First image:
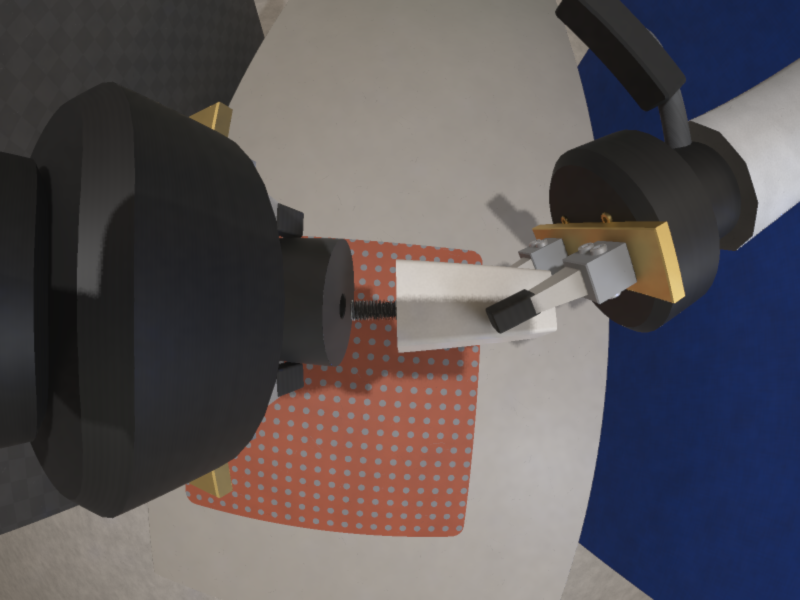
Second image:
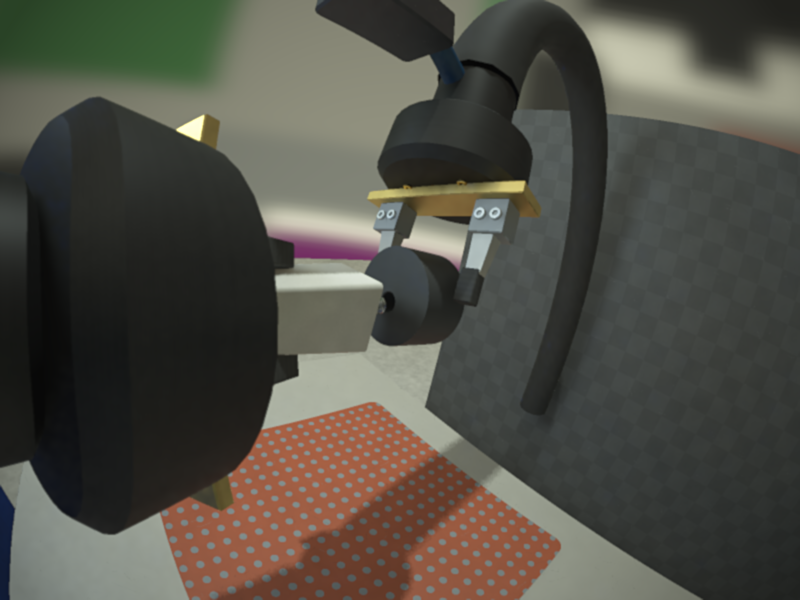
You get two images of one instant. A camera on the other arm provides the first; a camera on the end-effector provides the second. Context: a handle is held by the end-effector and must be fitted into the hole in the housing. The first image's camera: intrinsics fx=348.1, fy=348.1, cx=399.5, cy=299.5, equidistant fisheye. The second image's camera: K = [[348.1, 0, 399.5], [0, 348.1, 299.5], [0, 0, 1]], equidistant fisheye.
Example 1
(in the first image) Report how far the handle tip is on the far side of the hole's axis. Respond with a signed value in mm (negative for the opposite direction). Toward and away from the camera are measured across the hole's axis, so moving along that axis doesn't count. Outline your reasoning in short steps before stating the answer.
The first image: tip at (351, 310), hole at (342, 306)
The second image: tip at (380, 305), hole at (387, 301)
Let g be the gap along the axis, d the offset away from the first image's camera, and s the offset downward in the first image
s ≈ 1.4 mm
In the first image it looks 3.5 mm out along the axis: 0.97 g + 0.23 d = 3.5
In the second image it looks 1.8 mm across the axis (down is positive): 0.99 d - 0.13 s = 1.8
Solving: g = 3.1 mm, d = 2.0 mm
=> 2.0
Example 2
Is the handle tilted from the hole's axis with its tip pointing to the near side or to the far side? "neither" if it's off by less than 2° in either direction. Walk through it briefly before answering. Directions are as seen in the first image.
If it were straight, the handle would be seen about 78° from end-on
It's seen about 82° from end-on
Its back end leans 82 - 78 = 4° to the far side, so its tip points to the near side
=> Near side
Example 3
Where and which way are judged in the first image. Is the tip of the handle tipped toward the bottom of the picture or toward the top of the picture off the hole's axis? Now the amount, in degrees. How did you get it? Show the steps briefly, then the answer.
Tip at (351, 310)
30 mm back along its center line: (433, 308)
If it were straight, that would be at (433, 315)
The difference has a component of 6.6 px toward the top of the picture
At about 2.74 px/mm, that's 6.6 / 2.74 = 2.4 mm
Its back end leans asin(2.4 / 30) = 5° that way, so its tip points toward the bottom of the picture
=> Down, 5°
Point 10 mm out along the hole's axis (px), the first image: (369, 307)
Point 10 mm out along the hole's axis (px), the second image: (370, 300)
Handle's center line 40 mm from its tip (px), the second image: (304, 307)
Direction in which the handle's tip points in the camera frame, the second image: [0.66, -0.01, 0.75]
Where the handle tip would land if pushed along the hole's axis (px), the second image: (385, 305)
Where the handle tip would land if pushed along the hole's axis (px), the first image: (343, 309)
